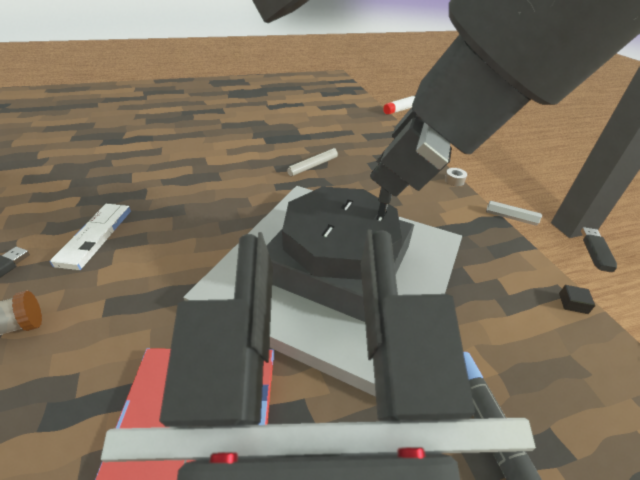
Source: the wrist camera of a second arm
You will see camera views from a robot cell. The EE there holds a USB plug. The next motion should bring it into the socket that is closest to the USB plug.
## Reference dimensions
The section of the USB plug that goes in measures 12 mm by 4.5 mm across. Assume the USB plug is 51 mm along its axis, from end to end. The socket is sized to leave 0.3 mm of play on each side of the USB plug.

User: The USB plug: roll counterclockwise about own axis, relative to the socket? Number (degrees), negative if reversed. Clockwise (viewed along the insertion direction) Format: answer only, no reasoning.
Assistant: 8
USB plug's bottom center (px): (381,212)
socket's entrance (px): (380,214)
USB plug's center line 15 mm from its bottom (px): (386,193)
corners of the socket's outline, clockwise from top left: (380,209), (387,211), (381,221), (374,218)
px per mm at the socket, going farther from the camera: 0.9
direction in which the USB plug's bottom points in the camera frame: [-0.09, 0.77, 0.64]
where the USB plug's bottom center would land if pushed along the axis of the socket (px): (381,215)
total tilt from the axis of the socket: 3°
